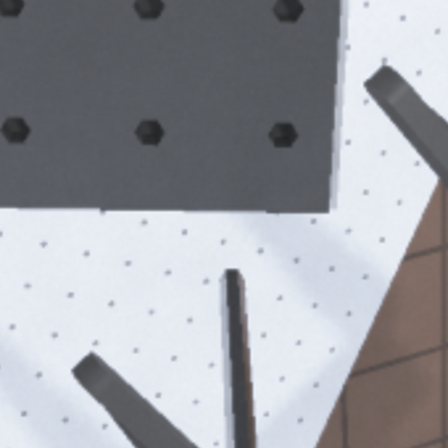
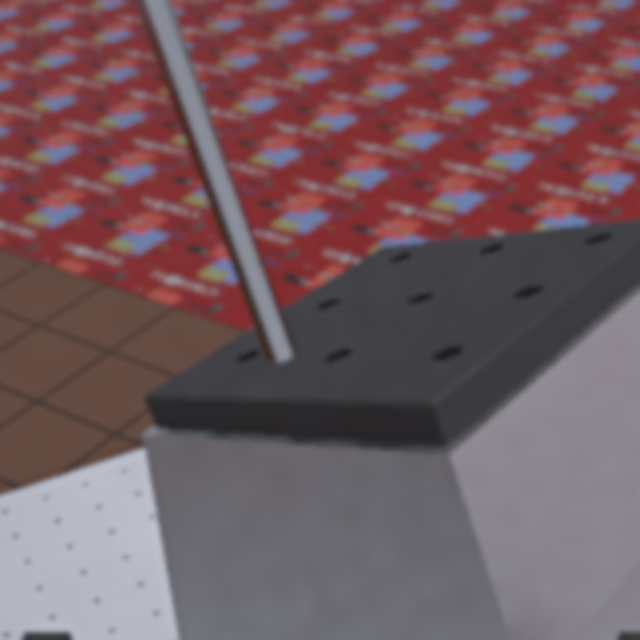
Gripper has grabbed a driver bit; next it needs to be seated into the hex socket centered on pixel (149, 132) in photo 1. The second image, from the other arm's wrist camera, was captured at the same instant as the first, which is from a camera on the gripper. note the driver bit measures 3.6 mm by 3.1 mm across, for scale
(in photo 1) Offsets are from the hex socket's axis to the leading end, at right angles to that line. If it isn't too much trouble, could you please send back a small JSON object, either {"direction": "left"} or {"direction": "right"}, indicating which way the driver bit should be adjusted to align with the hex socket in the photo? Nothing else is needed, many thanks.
{"direction": "left"}
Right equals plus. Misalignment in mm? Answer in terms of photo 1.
12.9 mm
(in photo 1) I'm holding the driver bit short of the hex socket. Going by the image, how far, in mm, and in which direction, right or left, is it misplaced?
12.9 mm, right
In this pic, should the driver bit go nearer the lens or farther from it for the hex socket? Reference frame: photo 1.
Nearer
